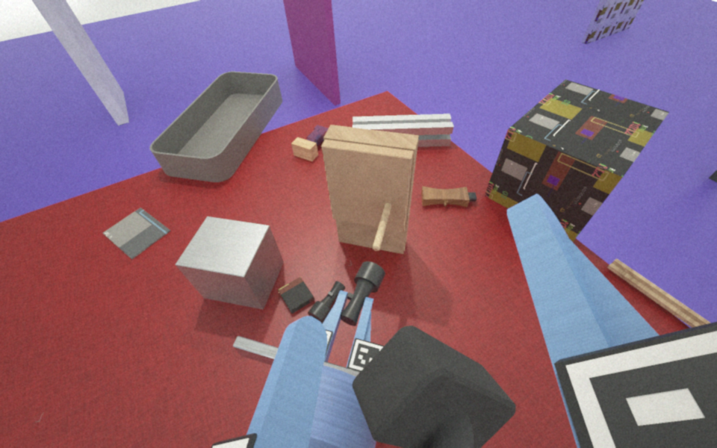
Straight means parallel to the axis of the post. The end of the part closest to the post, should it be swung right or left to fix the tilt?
It should be swung left.
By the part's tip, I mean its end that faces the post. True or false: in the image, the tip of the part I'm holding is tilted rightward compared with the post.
True
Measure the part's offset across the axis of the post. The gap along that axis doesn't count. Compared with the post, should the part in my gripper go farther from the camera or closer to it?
It should go farther from the camera.
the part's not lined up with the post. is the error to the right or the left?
to the right
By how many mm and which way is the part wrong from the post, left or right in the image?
2.4 mm right
